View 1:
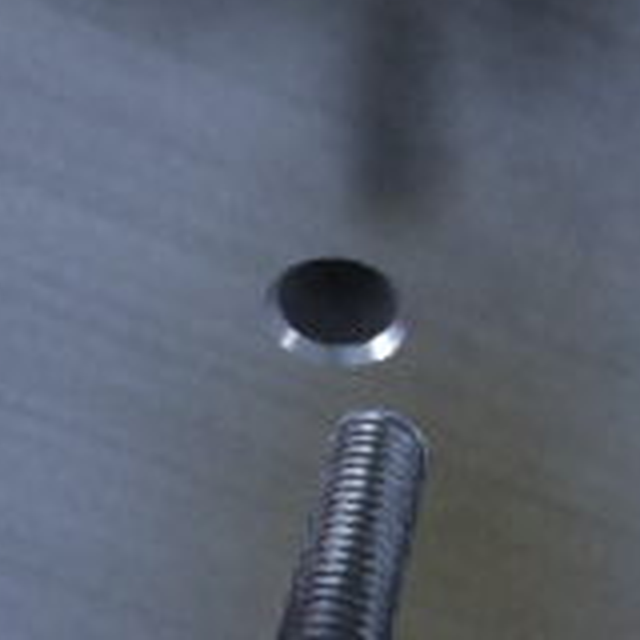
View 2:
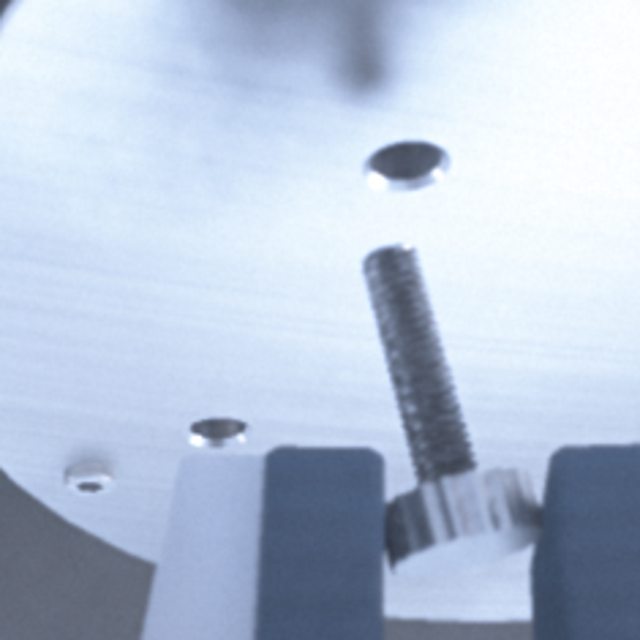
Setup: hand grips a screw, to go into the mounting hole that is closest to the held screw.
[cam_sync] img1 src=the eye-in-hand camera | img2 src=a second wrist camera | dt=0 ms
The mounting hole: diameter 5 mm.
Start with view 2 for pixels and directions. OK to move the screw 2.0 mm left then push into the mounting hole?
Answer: Not yet. That move goes the wrong way. Swing the screw's rear end 7° left and 8° to the near side, pivoting on its leading end. Shift the screw 2.0 mm right. Then slide it straight in.
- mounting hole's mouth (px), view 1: (336, 312)
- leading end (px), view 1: (379, 446)
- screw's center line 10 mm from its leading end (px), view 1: (335, 633)
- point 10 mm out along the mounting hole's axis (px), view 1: (324, 506)
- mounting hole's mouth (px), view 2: (406, 166)
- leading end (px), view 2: (388, 255)
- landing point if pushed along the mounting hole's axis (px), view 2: (377, 169)
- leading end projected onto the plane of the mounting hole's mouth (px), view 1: (385, 315)
